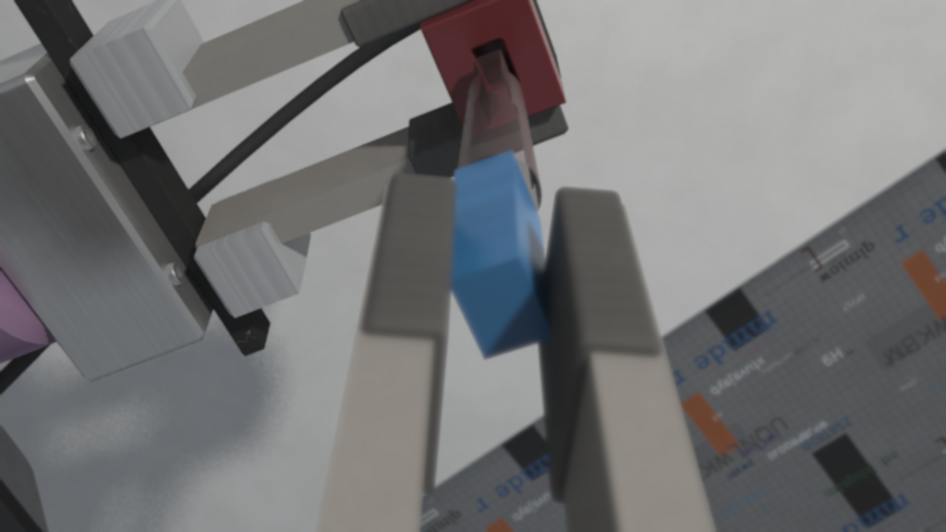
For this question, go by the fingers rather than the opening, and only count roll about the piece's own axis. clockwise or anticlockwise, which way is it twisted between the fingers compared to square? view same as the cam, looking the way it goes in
anticlockwise
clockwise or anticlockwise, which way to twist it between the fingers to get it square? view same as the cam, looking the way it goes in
clockwise
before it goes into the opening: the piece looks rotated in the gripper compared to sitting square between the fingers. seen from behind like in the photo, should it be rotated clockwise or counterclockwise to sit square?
clockwise
